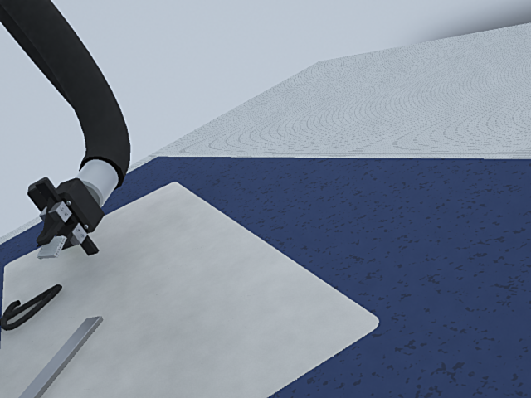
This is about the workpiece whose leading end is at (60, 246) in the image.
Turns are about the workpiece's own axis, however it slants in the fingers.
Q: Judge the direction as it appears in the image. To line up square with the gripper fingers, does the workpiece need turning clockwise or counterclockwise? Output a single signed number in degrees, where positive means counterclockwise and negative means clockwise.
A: -18.8
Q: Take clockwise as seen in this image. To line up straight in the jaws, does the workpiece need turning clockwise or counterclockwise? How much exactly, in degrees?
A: Clockwise, 18.8 degrees
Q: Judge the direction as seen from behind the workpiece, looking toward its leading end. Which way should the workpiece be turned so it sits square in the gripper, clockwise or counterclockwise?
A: Counterclockwise
